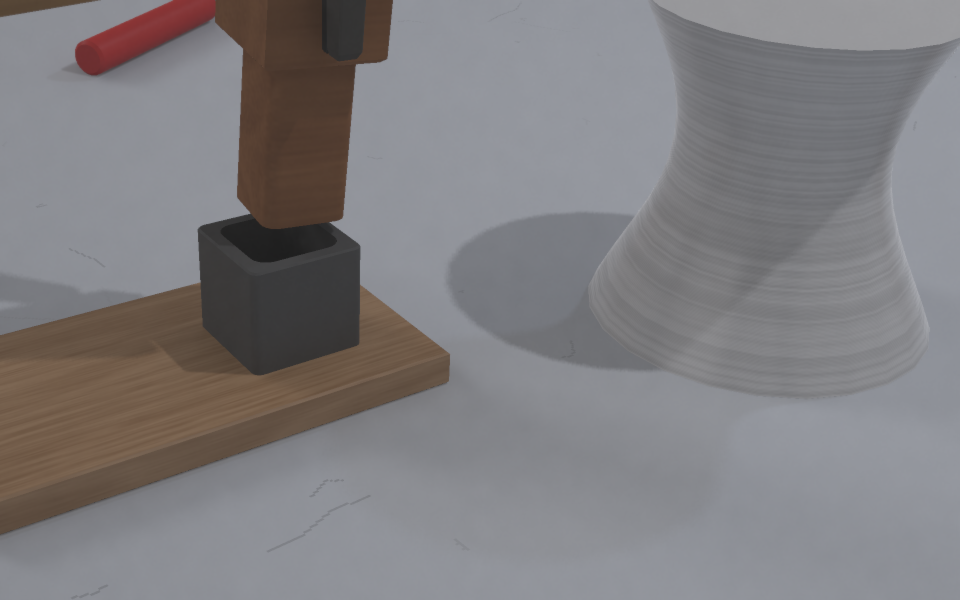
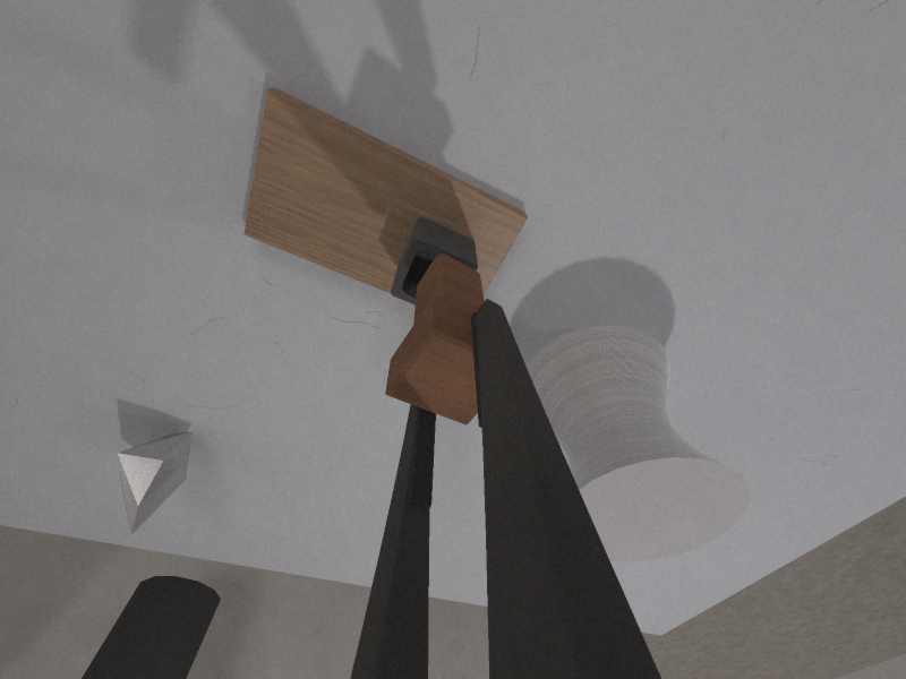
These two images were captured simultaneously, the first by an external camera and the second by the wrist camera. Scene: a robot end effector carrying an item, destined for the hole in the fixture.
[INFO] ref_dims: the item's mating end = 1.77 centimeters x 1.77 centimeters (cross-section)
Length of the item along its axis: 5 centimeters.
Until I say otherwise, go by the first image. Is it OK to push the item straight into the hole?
No. Tilt the item's tail end 4° left, pivoting on its tip. Roll it 6° counterclockwise, as seen from its tail end. Move the item 2 mm left and 5 mm toward the camera. Then guide it straight in.
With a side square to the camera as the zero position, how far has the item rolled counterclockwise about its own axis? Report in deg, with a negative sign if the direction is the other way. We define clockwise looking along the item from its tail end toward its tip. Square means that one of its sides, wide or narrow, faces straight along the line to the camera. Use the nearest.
25
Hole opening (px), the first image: [278, 235]
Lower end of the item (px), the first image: [289, 205]
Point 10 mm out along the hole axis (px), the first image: [277, 190]
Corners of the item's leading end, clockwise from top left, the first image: [232, 192], [312, 182], [348, 219], [265, 230]
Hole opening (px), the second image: [433, 280]
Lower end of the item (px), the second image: [448, 282]
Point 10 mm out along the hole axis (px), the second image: [431, 293]
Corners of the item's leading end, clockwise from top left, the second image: [439, 250], [483, 274], [456, 311], [414, 290]
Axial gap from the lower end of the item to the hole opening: 4 mm
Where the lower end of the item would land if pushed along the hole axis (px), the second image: [448, 277]
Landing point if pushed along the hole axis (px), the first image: [290, 224]
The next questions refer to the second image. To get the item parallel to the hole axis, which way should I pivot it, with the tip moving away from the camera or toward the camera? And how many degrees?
Away, 4°
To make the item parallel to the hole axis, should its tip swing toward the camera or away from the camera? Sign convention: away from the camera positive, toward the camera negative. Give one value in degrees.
4
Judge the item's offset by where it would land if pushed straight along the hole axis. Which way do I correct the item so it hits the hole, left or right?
left
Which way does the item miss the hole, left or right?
right
